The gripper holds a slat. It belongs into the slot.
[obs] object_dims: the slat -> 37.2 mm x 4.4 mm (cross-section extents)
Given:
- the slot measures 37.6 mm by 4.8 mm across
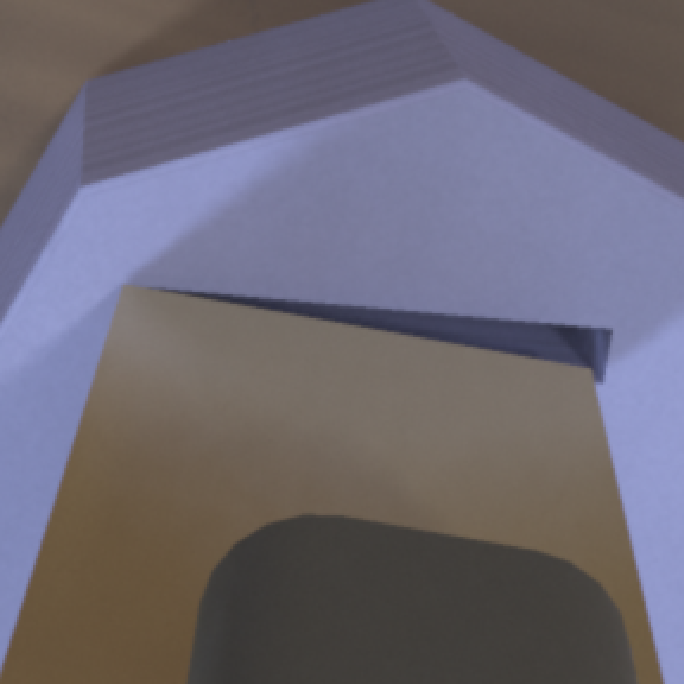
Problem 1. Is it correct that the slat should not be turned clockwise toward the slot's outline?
Yes

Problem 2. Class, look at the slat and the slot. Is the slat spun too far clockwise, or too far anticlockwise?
clockwise

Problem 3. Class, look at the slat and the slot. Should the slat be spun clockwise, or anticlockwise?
anticlockwise

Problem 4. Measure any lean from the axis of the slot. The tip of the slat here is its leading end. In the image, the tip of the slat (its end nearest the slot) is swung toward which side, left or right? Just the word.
right

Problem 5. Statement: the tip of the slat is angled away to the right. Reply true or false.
true

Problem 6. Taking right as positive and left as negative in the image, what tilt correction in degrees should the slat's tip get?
-7°

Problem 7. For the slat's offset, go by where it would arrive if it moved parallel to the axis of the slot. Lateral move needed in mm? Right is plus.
2.4 mm

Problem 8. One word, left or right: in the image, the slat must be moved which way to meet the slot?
right

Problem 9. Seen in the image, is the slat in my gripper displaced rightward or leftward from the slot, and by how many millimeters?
Leftward, 2.4 mm
